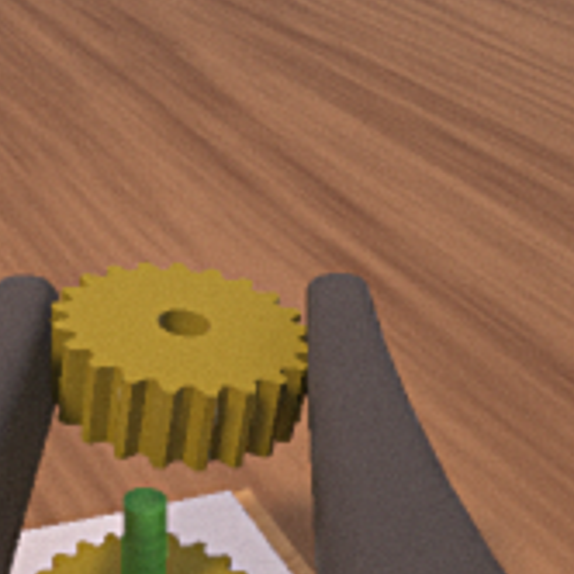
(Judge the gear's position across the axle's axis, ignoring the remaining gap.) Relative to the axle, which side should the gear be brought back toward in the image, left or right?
Left
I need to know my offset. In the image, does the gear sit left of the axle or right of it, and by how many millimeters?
Right of it, 2.9 mm
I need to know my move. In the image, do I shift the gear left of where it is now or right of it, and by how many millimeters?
Left of it, 2.9 mm
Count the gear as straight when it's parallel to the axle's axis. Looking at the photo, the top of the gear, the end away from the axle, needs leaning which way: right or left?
left
